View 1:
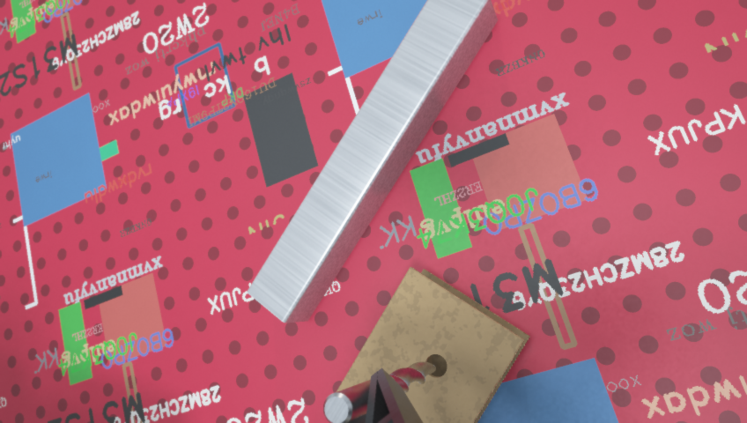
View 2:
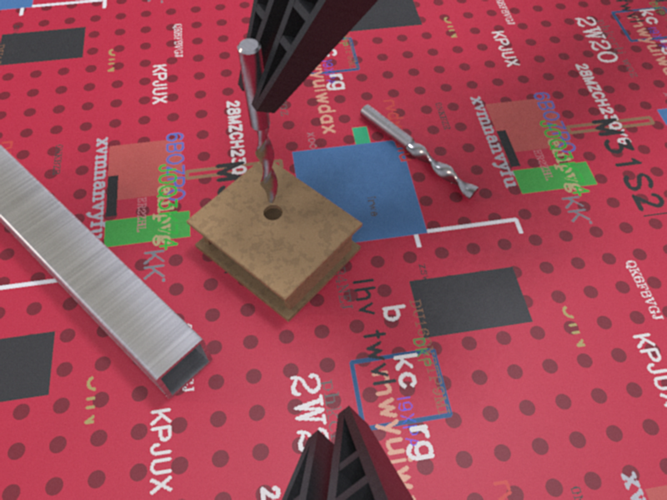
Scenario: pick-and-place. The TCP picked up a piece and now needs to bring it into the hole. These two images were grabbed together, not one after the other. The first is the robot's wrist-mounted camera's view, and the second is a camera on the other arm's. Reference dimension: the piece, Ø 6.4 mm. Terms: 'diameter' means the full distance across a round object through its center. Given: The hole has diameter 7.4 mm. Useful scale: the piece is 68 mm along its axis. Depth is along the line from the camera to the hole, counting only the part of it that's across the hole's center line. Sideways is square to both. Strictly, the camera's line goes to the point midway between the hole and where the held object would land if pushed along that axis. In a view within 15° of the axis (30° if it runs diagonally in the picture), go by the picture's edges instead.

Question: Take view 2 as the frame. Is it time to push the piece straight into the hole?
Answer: Yes. It's lined up and straight, so guide it straight in.
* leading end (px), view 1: (426, 370)
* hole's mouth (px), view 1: (435, 365)
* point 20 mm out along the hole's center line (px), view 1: (418, 373)
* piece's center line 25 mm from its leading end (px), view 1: (401, 381)
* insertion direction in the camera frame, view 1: [0.35, 0.13, 0.93]
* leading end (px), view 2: (270, 196)
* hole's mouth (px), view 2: (272, 212)
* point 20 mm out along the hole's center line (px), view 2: (268, 179)
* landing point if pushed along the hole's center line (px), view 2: (273, 213)
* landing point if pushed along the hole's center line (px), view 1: (435, 366)
